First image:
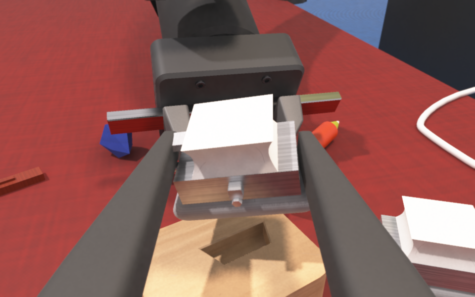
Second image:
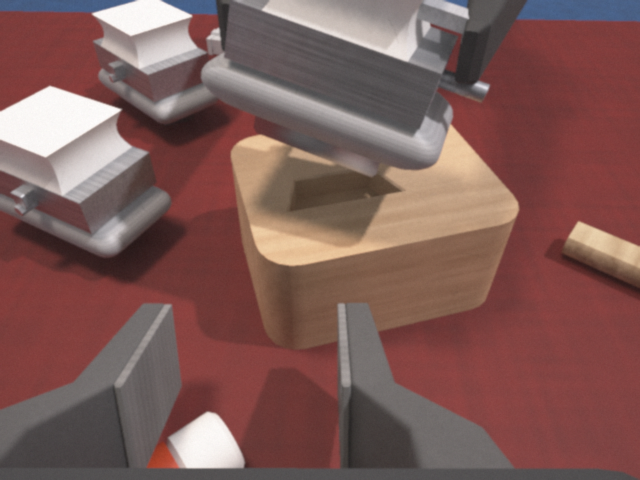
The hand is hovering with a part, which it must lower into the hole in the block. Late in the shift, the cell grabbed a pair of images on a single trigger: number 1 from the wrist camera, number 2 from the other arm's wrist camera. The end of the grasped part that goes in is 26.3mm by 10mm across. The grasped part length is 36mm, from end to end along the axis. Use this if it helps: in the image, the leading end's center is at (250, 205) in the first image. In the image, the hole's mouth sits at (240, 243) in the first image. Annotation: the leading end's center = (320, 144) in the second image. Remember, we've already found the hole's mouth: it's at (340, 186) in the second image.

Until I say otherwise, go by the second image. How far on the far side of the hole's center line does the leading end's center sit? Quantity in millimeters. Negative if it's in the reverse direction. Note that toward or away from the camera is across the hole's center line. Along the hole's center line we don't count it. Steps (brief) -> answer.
The second image: leading end at (320, 144), hole at (340, 186)
The first image: leading end at (250, 205), hole at (240, 243)
Let g be the gap along the axis, d the offset away from the second image's camera, and s the offset to the right in the second image
s ≈ -4.6 mm
In the second image it looks 8.3 mm out along the axis: 0.79 g + 0.61 d + 0.02 s = 8.3
In the first image it looks 12.7 mm out along the axis: 0.69 g - 0.7 d - 0.17 s = 12.7
Solving: g = 13.5 mm, d = -3.7 mm
Answer: -3.7
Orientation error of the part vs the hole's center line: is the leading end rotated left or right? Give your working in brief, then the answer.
Leading end at (320, 144)
20 mm back along its center line: (345, 49)
If it were straight, that would be at (321, 50)
The difference has a component of 23.3 px right
At about 5.55 px/mm, that's 23.3 / 5.55 = 4.2 mm
Its top leans asin(4.2 / 20) = 12° that way, so its leading end points left
Answer: Left
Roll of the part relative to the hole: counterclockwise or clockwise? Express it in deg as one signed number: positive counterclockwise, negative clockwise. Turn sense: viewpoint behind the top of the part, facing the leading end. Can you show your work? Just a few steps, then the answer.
Across its leading end, its midline runs from (266, 124) to (376, 166)
Matched to the hole, that would run from (262, 142) to (373, 147)
So it's rolled about 36° clockwise
Answer: -36
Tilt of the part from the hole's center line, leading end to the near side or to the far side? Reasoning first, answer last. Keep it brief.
If it were straight, the part would be seen about 57° from end-on
It's seen about 61° from end-on
Its top leans 61 - 57 = 4° to the far side, so its leading end points to the near side
Answer: Near side
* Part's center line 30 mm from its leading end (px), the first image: (233, 138)
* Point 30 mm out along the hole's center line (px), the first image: (240, 174)
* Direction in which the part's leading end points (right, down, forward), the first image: [0.19, 0.76, 0.62]
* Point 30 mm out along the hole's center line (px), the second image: (346, 60)
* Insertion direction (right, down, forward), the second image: [-0.01, 0.72, 0.69]
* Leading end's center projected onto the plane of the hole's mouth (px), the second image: (319, 195)
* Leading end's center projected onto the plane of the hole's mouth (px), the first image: (250, 233)
